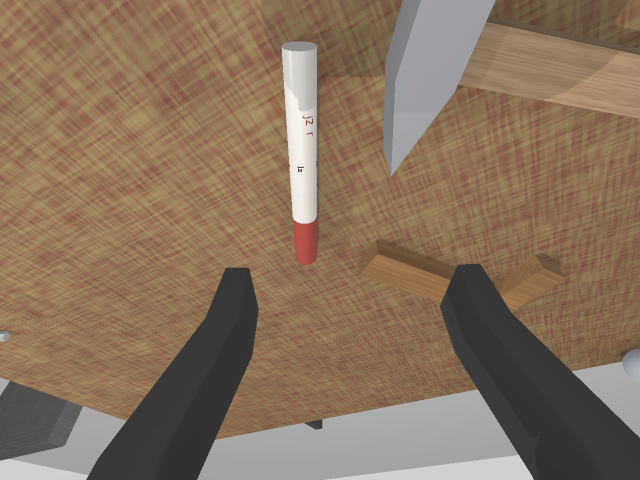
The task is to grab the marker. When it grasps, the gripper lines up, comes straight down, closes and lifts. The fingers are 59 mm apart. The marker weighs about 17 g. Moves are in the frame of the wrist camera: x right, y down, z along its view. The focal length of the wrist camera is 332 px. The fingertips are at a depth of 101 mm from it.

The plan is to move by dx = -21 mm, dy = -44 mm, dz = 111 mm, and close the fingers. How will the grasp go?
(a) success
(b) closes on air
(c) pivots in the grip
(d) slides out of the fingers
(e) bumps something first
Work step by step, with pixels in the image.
Open fingertips: (256, 195) and (348, 194)
Their height above the table: 4 mm
Way in: clear.
The fingers overlap it by 12 mm from their tips.
Width at the pads: 15 mm
Once gripped, the pads press on it head-on.
Weight: about 17 g
Center of mass: (303, 177), 16 mm horizontally from the middle of where it's gripped
The pads can hold that.
Answer: a
